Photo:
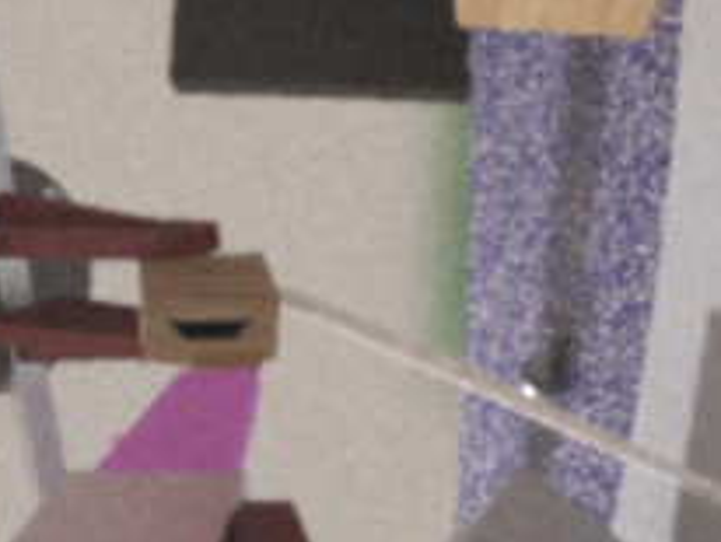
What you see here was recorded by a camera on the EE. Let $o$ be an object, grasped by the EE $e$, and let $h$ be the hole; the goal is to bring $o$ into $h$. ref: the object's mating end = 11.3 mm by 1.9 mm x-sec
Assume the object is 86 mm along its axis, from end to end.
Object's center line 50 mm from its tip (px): (162, 489)

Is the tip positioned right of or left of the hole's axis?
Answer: Right

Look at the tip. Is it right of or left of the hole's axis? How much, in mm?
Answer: Right, 3 mm
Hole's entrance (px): (210, 329)
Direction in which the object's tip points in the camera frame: [0.26, -0.23, 0.94]
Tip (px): (234, 355)

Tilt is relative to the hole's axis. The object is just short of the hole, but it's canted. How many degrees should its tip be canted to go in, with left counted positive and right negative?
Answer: +14°

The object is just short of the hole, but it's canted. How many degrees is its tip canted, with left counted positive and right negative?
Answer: -14°

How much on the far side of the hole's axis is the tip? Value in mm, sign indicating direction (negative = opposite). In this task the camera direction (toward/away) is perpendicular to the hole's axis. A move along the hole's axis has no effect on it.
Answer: -5

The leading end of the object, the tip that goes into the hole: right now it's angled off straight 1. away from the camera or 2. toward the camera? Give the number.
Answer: 1
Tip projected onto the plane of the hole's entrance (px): (221, 302)
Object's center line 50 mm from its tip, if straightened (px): (279, 539)
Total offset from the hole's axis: 6 mm
